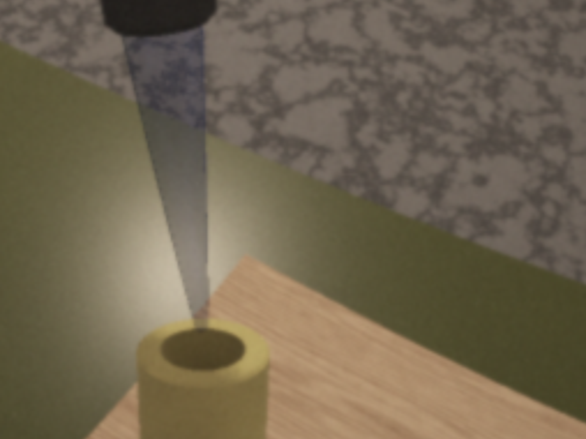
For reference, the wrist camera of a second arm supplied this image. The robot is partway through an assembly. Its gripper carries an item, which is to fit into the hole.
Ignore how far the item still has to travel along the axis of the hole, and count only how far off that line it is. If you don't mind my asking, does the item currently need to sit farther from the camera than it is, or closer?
closer
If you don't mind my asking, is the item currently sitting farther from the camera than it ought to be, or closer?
farther
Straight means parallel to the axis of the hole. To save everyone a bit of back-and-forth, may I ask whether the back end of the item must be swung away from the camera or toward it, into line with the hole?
Away
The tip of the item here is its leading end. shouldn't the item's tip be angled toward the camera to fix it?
yes
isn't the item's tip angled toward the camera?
no
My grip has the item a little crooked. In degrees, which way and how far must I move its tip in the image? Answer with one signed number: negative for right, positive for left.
6°
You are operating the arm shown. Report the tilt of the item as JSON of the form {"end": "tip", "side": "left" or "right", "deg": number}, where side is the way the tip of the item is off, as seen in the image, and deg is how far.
{"end": "tip", "side": "right", "deg": 6}
